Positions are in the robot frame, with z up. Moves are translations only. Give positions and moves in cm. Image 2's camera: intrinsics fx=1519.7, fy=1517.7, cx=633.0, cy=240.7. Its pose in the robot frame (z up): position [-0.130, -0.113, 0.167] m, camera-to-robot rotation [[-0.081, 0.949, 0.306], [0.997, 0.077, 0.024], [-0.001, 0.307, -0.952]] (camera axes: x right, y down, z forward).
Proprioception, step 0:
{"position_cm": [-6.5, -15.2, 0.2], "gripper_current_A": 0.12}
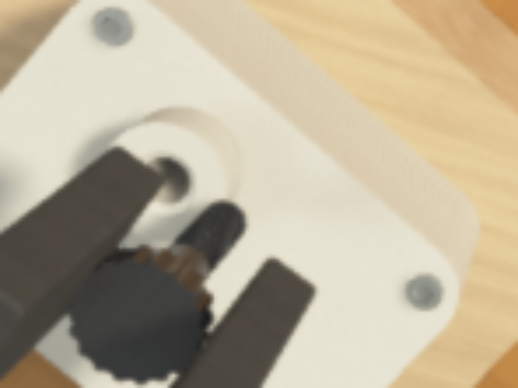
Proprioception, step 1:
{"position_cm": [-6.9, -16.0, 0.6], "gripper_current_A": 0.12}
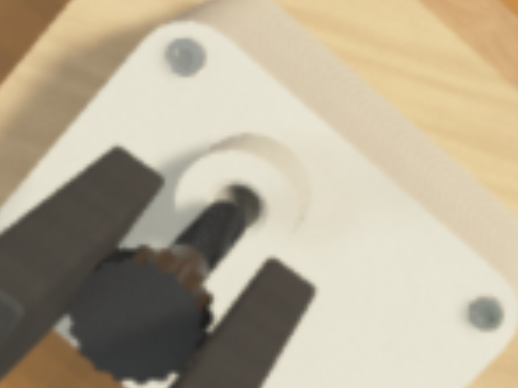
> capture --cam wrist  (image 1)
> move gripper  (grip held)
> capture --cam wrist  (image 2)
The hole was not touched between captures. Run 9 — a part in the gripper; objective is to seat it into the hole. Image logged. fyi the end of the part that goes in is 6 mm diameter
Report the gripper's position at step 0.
[-6.5, -15.2, 0.2]

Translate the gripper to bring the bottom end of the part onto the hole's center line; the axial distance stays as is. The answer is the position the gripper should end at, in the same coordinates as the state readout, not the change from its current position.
[-6.9, -16.0, 0.6]

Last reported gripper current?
0.12 A
